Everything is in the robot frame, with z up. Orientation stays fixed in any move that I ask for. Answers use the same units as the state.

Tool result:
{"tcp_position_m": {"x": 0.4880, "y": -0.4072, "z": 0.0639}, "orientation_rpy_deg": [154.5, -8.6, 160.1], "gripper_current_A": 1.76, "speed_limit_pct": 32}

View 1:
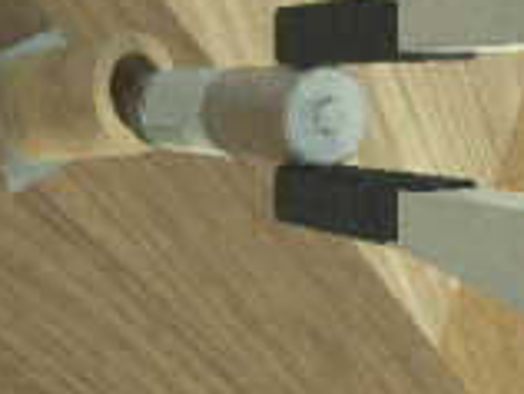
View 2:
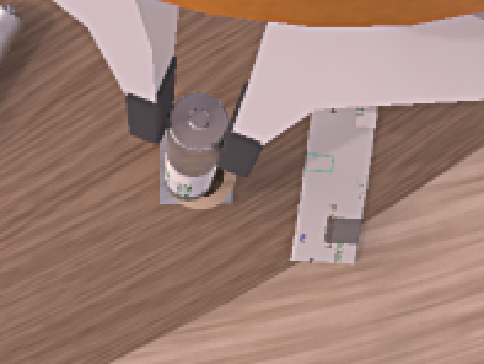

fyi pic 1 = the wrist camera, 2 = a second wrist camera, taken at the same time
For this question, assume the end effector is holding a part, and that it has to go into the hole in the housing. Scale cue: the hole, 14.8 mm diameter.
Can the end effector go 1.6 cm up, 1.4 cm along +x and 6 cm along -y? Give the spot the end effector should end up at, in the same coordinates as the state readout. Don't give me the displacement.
{"x": 0.5020, "y": -0.4672, "z": 0.0799}
